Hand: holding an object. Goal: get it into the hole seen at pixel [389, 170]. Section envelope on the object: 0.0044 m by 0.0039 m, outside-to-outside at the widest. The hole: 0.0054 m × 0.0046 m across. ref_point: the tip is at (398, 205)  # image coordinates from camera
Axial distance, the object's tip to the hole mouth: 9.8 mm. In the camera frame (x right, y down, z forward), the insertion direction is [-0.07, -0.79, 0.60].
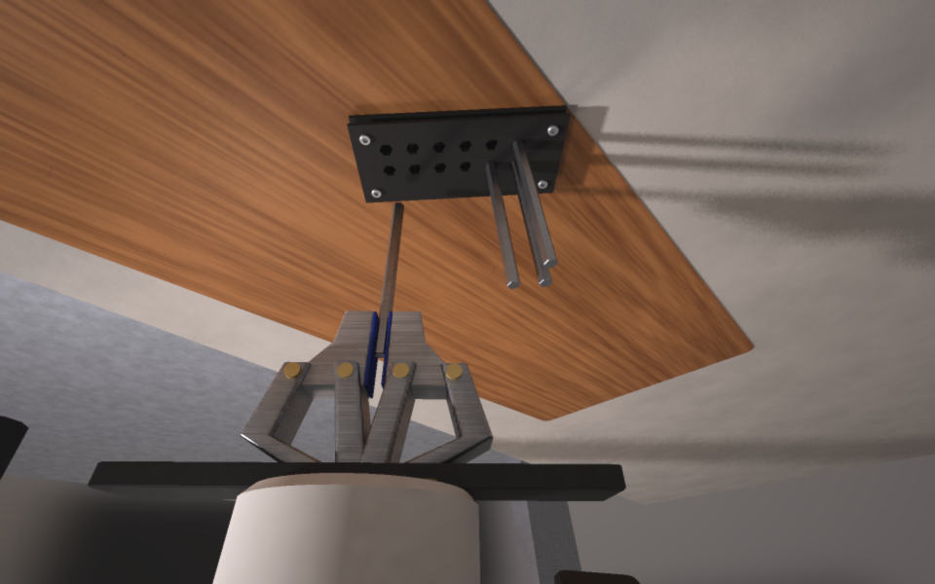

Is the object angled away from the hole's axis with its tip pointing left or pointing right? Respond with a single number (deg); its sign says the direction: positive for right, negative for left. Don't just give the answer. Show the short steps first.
Tip at (398, 205)
50 mm back along its center line: (385, 310)
If it were straight, that would be at (396, 307)
The difference has a component of 10.5 px left
At about 3.06 px/mm, that's 10.5 / 3.06 = 3.4 mm
Its back end leans asin(3.4 / 50) = 4° that way, so its tip points right
So: 4
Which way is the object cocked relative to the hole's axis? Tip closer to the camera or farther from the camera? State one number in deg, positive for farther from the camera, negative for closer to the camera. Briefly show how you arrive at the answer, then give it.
Tip at (398, 205)
50 mm back along its center line: (385, 310)
If it were straight, that would be at (396, 307)
The difference has a component of 4.0 px farther from the camera
At about 1.71 px/mm, that's 4.0 / 1.71 = 2.3 mm
Its back end leans asin(2.3 / 50) = 3° that way, so its tip points closer to the camera
So: -3
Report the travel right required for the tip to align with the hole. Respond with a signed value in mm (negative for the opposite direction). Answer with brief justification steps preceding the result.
Tip at (398, 205), hole at (389, 170)
Gap along the axis ≈ 9.8 mm
Pushed straight in, it lands at (399, 189)
Its miss has a component of 10.1 px right
Scale that way ≈ 2.49 px/mm
Offset = 10.1 / 2.49 = 4.1 mm
So: -4.1
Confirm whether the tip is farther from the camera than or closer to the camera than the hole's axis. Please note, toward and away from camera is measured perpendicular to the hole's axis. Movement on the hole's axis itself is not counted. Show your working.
Tip at (398, 205), hole at (389, 170)
Gap along the axis ≈ 9.8 mm
Pushed straight in, it lands at (399, 189)
Its miss has a component of 18.2 px farther from the camera
Scale that way ≈ 1.99 px/mm
Offset = 18.2 / 1.99 = 9.1 mm
So: Farther
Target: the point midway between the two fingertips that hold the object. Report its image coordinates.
(385, 320)
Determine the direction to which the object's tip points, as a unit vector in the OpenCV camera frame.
[0.00, -0.82, 0.58]
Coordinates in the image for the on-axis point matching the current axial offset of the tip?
(389, 186)
